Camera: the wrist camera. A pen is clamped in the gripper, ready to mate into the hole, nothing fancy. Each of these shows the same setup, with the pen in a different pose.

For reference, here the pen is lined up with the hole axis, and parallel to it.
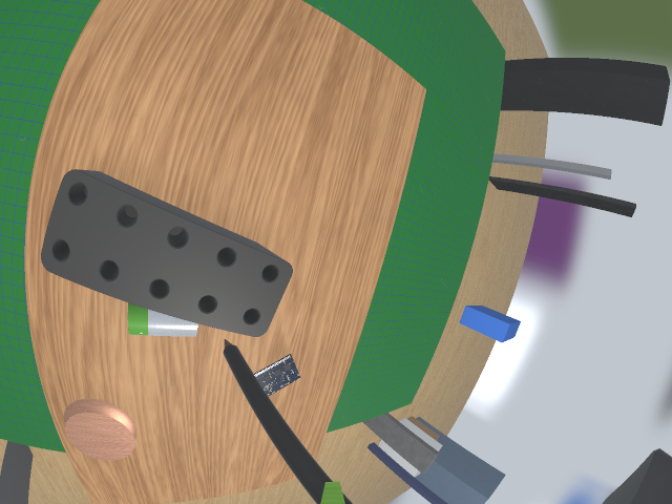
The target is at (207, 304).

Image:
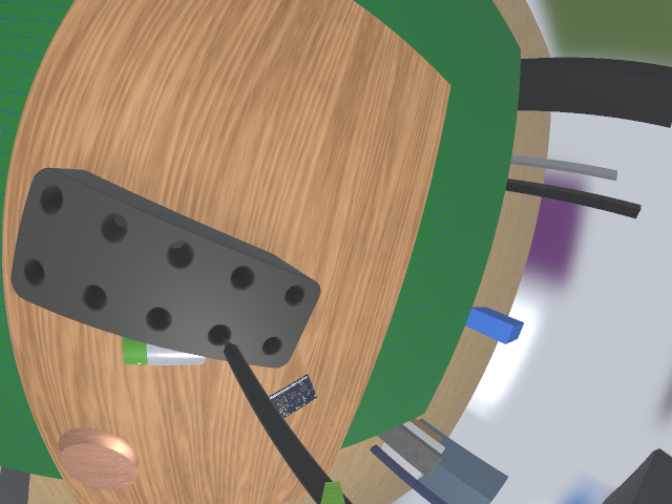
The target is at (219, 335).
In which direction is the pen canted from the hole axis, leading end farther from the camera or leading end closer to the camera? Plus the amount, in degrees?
0°

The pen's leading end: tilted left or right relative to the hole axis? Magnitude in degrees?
0°
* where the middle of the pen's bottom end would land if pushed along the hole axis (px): (222, 334)
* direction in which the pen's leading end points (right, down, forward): [-0.58, -0.25, 0.78]

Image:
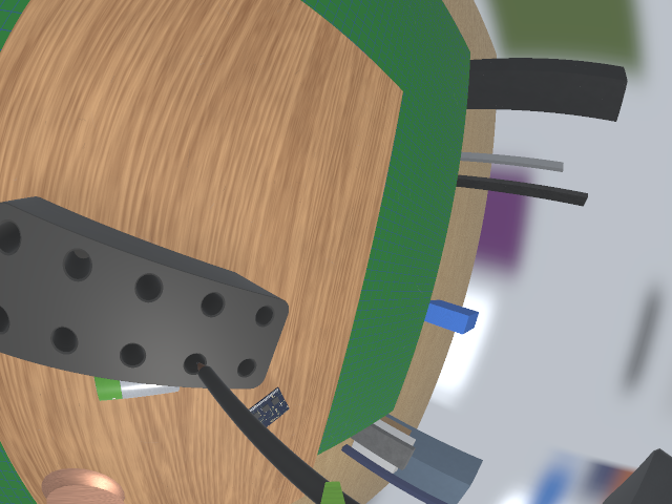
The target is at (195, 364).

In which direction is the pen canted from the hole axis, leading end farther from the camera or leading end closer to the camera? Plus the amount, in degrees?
farther, 4°

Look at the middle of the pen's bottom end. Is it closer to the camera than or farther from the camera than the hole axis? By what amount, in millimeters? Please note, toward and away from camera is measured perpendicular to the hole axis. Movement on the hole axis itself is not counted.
closer, 1 mm
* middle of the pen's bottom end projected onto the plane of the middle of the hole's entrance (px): (196, 360)
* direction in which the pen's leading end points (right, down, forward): [-0.72, -0.14, 0.68]

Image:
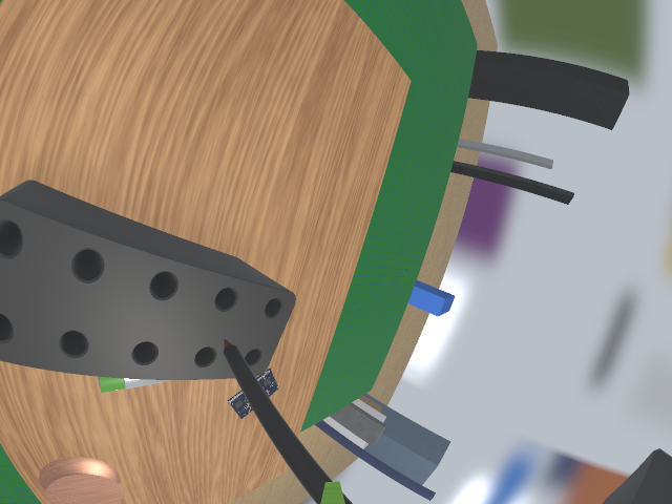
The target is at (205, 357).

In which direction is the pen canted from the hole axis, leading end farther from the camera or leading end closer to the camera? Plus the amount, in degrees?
farther, 12°

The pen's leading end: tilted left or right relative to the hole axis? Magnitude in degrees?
right, 10°

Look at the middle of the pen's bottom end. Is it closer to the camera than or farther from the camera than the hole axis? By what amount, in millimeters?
closer, 2 mm
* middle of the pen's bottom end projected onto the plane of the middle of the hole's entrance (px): (223, 338)
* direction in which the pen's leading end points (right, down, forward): [-0.58, -0.25, 0.78]

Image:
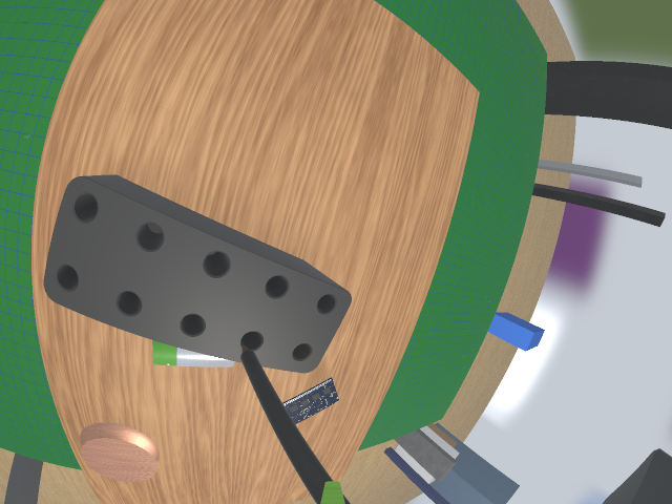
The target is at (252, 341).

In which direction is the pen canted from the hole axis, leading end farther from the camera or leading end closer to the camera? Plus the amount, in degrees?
farther, 4°
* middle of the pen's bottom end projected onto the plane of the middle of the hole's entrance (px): (242, 344)
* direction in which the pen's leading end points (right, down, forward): [-0.50, -0.20, 0.84]
